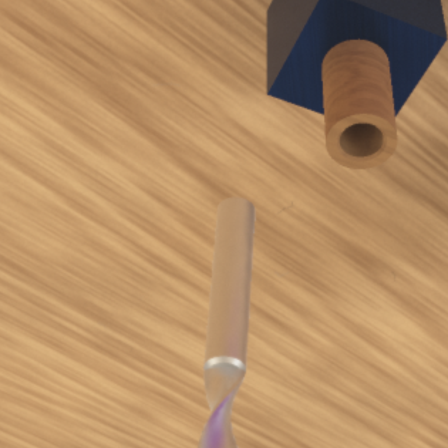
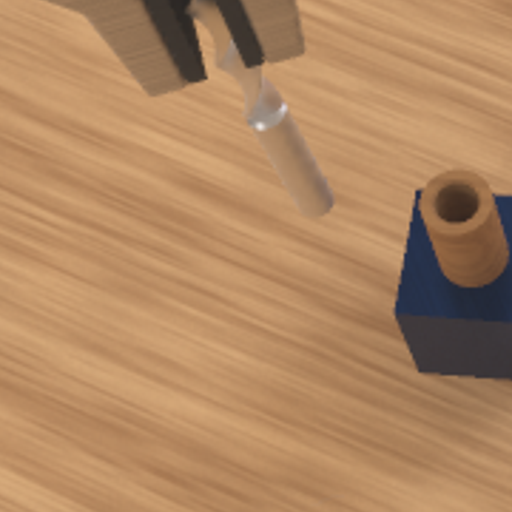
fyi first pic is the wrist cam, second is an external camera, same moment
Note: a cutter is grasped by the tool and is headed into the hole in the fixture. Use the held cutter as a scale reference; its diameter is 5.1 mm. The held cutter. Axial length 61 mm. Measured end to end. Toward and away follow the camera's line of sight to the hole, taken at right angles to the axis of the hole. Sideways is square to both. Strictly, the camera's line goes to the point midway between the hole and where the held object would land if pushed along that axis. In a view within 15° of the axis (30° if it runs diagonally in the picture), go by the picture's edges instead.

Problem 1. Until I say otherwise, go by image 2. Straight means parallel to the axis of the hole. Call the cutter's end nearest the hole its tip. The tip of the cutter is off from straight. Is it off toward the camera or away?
away

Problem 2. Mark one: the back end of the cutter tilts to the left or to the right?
left

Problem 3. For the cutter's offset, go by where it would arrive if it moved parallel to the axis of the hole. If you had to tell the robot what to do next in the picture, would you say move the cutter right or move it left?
I'd say move it right.
